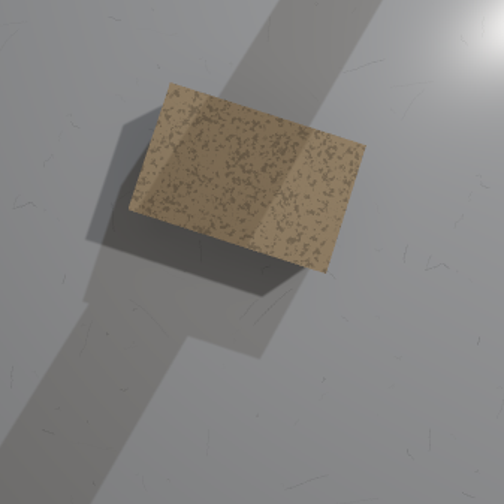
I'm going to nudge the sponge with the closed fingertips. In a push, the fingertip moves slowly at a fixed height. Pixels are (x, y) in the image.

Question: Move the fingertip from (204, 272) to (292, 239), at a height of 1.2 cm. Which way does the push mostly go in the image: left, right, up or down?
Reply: right

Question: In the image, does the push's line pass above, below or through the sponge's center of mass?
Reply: Below it

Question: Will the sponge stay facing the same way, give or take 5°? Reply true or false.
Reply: false
